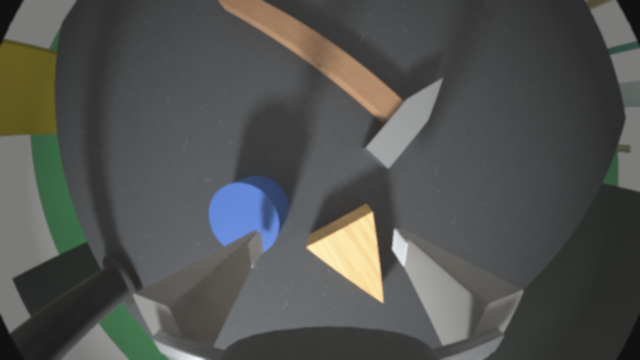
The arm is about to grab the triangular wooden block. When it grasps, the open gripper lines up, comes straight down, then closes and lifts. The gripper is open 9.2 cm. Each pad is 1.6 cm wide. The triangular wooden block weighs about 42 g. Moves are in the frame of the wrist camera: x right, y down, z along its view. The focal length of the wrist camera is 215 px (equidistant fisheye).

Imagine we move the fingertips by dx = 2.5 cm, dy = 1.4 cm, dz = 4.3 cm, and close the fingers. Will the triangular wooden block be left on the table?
No

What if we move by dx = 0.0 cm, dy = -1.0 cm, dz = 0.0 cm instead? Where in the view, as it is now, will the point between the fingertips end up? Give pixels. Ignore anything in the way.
(327, 228)

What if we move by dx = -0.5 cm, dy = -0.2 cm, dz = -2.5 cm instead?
(321, 249)
